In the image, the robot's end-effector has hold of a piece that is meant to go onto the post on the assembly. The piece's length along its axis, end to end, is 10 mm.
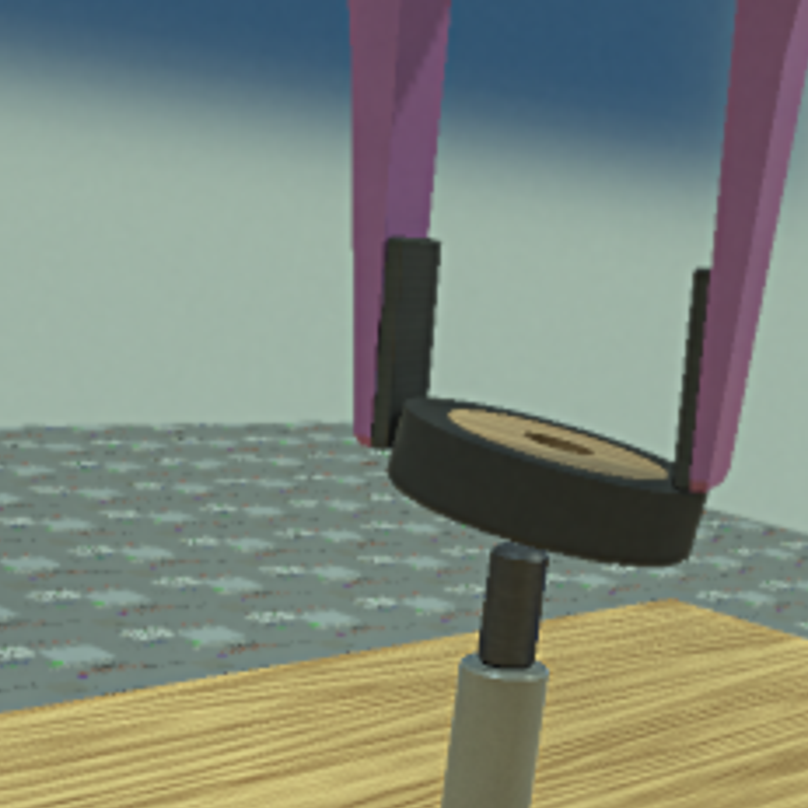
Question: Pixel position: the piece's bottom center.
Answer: [538, 516]
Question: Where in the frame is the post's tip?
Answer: [520, 548]
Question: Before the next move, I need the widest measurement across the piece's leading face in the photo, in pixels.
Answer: 313
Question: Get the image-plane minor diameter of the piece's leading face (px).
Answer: 60
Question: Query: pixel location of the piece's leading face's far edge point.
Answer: [541, 489]
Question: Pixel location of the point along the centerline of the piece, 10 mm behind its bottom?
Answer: [558, 444]
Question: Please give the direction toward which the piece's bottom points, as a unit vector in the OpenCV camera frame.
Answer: [-0.28, 0.95, 0.12]
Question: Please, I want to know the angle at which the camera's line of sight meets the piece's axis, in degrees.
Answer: 79
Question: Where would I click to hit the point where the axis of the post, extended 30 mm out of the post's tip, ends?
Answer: [545, 365]
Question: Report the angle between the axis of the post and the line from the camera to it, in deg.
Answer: 78
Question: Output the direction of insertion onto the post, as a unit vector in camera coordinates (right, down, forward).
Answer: [-0.14, 0.98, 0.12]
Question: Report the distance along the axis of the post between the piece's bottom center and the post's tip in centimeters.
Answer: 1.4 cm
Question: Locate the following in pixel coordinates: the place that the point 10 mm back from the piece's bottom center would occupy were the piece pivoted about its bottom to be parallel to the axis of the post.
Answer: [548, 442]
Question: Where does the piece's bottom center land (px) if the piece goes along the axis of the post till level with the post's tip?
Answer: [524, 619]
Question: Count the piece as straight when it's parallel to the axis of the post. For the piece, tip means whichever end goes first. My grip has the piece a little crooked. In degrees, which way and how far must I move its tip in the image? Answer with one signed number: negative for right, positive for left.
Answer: -8°
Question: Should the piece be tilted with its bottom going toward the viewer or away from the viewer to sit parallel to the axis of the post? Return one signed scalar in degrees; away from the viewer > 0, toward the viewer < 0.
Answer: -1
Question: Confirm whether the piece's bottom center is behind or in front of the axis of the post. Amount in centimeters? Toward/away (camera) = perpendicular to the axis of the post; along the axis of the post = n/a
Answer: Hard to tell from this view: somewhere between 4.8 cm in front and 3.6 cm in front. A closer look or another angle would help.
